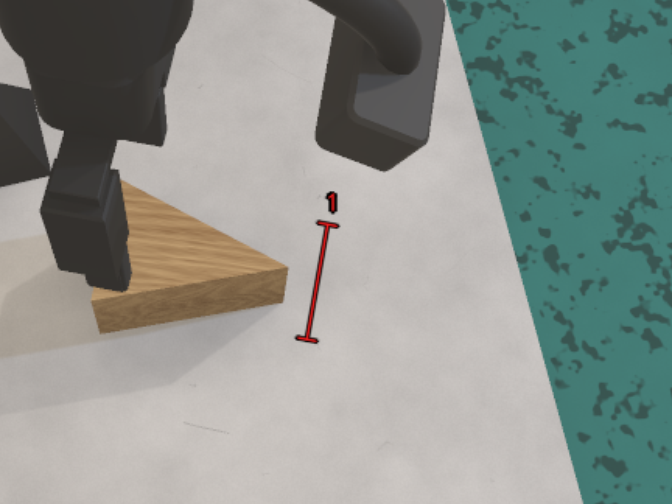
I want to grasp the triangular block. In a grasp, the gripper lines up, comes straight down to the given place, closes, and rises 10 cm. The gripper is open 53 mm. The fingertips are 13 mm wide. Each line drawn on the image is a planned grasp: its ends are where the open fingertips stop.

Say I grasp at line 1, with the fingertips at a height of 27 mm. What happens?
The fingers miss it, and close on air.
